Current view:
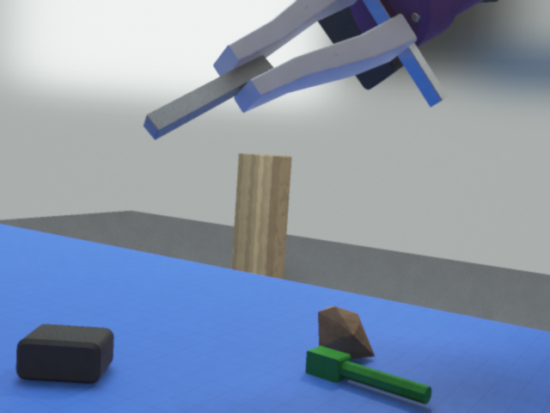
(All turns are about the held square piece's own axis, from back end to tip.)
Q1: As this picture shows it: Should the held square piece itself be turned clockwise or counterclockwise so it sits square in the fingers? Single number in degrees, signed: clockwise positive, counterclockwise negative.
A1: 11
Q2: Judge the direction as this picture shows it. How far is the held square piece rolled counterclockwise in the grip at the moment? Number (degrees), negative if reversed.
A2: 11
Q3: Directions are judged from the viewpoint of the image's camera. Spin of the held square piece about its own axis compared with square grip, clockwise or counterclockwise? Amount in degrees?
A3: counterclockwise, 11 degrees
